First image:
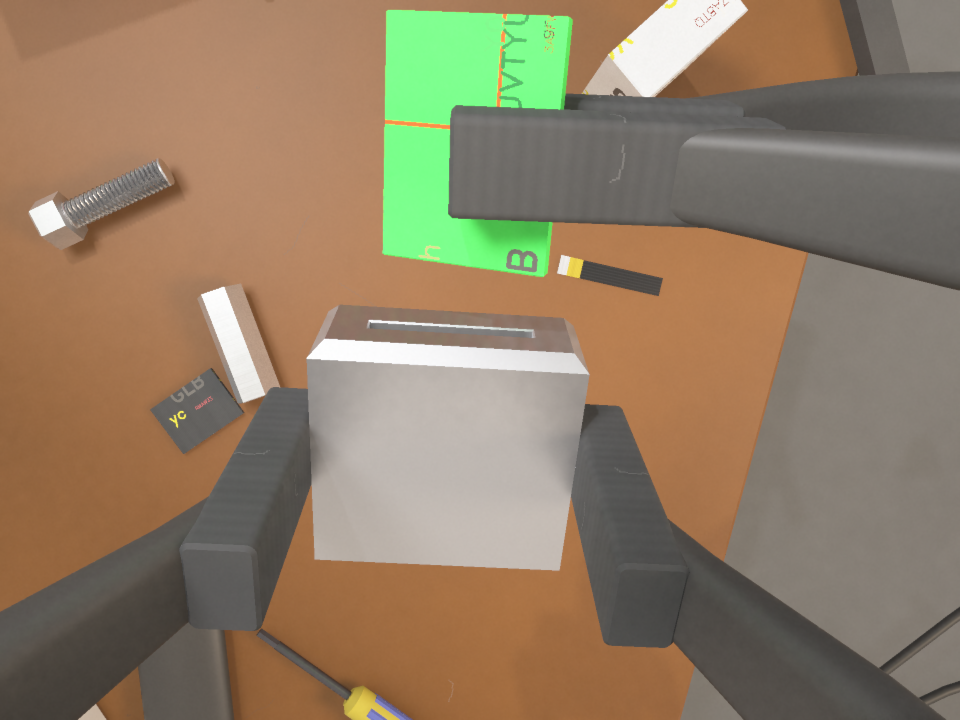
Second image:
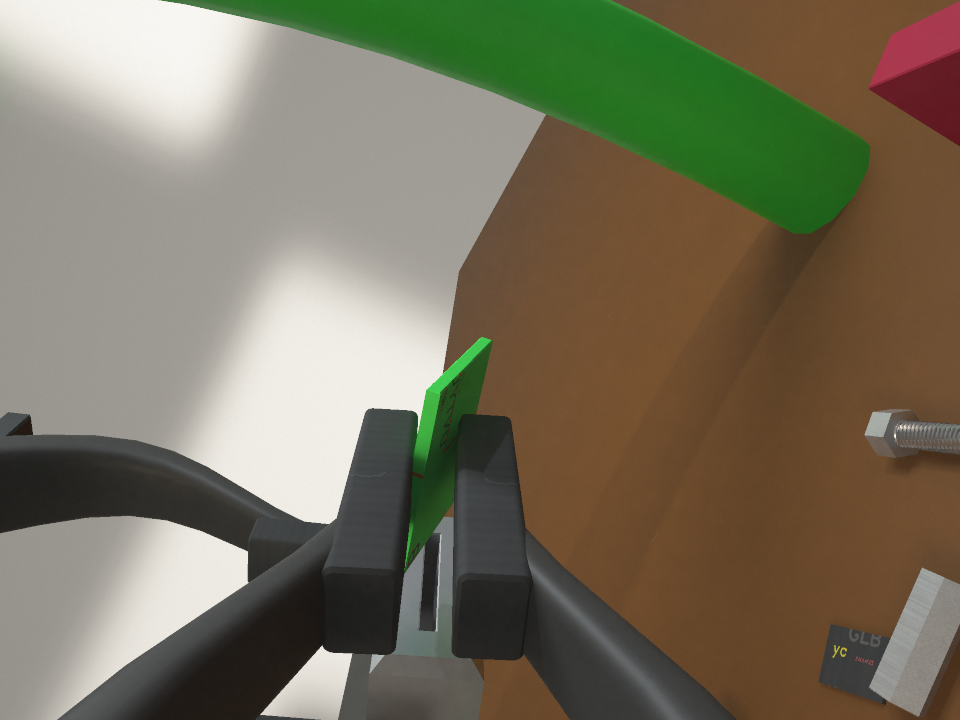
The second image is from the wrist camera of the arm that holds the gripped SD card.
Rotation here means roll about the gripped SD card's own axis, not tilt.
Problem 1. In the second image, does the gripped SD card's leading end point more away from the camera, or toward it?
away

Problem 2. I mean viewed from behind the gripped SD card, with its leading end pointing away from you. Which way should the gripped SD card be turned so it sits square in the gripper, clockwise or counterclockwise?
counterclockwise

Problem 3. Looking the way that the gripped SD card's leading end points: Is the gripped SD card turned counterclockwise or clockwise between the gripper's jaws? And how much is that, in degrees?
clockwise, 20°

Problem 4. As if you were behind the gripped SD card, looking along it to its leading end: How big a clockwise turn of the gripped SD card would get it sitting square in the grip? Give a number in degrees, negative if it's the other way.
-20
